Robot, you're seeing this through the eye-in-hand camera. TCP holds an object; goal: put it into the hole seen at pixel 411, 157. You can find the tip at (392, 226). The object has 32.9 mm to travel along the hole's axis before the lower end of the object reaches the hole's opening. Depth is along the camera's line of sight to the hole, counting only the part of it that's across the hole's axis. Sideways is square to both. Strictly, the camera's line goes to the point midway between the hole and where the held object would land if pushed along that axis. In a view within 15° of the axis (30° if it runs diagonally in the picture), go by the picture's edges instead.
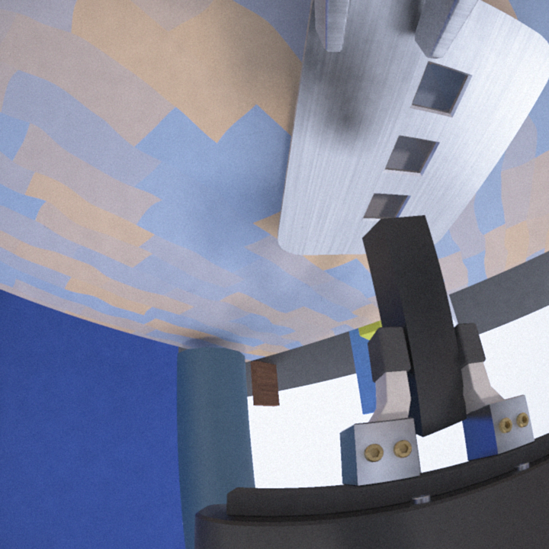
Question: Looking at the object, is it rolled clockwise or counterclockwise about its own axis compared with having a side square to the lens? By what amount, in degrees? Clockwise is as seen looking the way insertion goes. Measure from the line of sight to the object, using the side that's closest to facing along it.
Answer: clockwise, 31°
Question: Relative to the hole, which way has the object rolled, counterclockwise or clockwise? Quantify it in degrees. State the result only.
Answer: counterclockwise, 2°
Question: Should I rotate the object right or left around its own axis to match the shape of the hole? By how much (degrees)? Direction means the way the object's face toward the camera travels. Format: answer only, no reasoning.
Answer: right, 2°
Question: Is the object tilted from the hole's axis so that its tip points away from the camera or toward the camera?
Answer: toward
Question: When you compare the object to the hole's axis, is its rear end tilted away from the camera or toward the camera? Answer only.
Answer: away
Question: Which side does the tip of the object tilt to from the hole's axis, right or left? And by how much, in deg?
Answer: right, 5°
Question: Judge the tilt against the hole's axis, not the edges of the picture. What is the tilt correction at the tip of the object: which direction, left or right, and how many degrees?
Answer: Left, 5°
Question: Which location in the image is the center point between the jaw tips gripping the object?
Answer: (423, 333)
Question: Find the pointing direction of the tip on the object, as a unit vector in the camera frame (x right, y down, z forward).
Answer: [-0.17, -0.96, 0.22]
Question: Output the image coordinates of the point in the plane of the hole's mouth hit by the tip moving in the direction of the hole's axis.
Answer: (368, 166)
